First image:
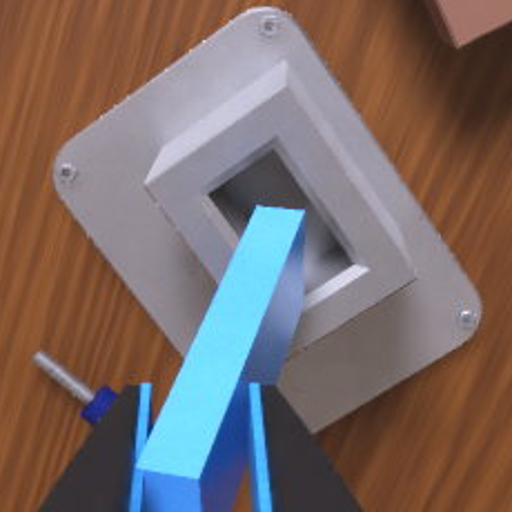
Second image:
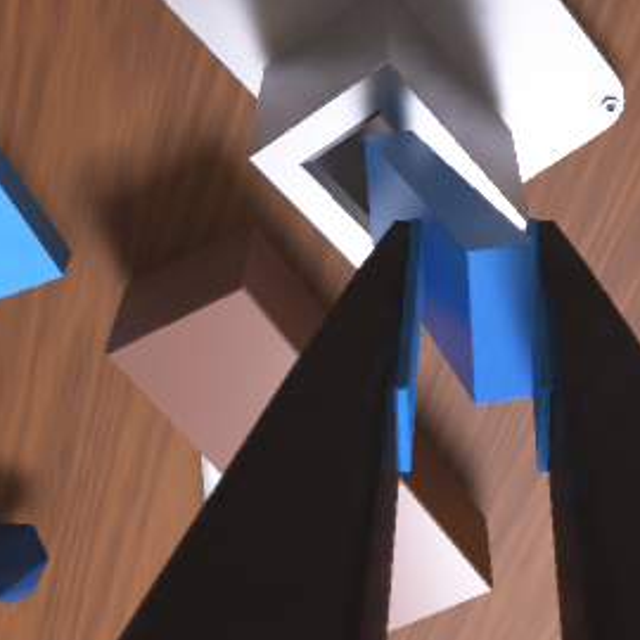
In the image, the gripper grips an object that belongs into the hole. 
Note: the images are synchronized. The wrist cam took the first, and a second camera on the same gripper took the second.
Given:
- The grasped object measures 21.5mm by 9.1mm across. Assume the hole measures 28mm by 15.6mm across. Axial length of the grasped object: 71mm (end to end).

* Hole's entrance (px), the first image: [281, 232]
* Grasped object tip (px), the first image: [280, 256]
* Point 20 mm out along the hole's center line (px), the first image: [281, 262]
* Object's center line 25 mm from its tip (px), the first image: [249, 334]
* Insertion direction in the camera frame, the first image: [0.07, -0.35, 0.93]
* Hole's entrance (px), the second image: [392, 192]
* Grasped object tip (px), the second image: [391, 188]
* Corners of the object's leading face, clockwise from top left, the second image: [363, 135], [411, 129], [418, 239], [372, 245]
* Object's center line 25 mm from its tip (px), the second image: [422, 225]
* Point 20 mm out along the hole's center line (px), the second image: [393, 253]
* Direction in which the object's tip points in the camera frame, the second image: [-0.27, -0.23, 0.93]
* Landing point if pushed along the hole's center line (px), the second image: [391, 176]
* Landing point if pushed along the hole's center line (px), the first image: [280, 250]
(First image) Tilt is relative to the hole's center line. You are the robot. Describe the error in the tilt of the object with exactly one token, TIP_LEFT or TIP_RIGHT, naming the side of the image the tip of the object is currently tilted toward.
TIP_RIGHT
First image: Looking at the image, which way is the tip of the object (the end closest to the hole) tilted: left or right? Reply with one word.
right
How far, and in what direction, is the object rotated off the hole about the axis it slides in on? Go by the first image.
36 degrees clockwise
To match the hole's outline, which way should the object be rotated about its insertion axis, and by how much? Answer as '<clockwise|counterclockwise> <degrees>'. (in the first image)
counterclockwise 36
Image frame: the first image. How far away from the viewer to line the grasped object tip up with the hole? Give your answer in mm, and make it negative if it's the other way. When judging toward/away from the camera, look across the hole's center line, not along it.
-4
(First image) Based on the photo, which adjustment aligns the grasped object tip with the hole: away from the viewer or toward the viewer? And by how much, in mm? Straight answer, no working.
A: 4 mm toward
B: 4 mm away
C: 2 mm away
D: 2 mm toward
A
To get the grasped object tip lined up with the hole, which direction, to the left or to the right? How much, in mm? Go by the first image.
0 mm
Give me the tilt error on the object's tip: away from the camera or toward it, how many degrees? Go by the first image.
Toward the camera, 17°
